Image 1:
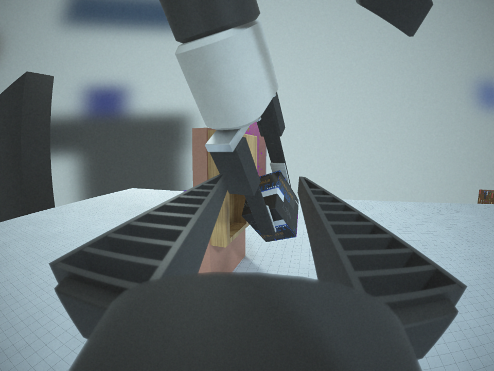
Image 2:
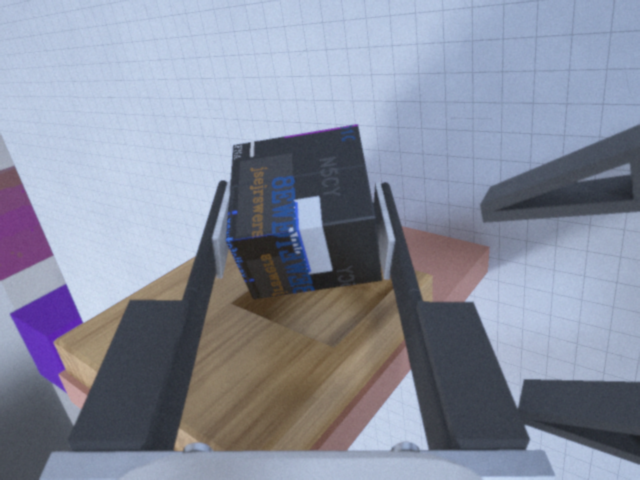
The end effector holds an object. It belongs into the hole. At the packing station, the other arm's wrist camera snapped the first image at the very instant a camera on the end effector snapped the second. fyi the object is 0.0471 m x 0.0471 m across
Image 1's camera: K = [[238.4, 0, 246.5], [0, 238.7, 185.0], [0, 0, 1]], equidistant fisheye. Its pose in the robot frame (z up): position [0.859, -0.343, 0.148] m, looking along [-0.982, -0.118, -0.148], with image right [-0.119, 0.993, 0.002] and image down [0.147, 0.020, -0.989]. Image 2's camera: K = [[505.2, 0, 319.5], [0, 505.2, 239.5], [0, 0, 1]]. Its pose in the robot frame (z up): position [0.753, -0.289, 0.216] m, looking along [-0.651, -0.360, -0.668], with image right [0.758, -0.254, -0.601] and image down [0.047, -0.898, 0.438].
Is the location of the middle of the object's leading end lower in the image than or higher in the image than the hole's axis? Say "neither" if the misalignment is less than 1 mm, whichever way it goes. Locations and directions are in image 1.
Lower
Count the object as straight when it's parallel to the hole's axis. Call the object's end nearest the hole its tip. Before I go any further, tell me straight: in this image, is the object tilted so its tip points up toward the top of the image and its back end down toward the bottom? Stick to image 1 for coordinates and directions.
No
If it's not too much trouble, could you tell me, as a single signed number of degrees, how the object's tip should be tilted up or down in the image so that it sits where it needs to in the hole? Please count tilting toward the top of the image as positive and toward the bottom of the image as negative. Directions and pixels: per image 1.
+16°
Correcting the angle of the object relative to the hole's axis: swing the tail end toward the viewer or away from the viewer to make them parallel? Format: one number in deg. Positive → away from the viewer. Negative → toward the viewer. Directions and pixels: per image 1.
14
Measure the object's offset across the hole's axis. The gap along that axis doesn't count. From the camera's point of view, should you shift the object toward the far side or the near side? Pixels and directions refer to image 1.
The near side
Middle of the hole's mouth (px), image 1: [238, 207]
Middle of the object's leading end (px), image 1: [257, 210]
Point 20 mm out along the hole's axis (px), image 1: [257, 208]
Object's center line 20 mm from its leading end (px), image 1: [275, 206]
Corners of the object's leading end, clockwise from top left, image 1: [250, 180], [270, 207], [265, 241], [241, 215]
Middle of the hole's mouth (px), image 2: [319, 289]
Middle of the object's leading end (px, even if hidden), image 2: [313, 241]
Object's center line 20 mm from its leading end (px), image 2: [304, 206]
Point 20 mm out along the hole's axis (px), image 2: [314, 246]
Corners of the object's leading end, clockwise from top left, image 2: [257, 208], [365, 191], [380, 280], [254, 299]
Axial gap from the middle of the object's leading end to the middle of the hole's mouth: 19.6 mm
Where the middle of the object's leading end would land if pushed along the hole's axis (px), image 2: [318, 283]
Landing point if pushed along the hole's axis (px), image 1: [239, 209]
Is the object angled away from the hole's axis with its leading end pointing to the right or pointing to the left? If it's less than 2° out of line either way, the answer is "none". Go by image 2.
Right
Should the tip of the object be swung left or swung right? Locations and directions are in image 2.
It should be swung left.
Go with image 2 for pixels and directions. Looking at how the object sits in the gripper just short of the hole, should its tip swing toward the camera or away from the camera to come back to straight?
Its tip should swing 20° toward the camera.
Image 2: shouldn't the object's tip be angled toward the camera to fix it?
yes
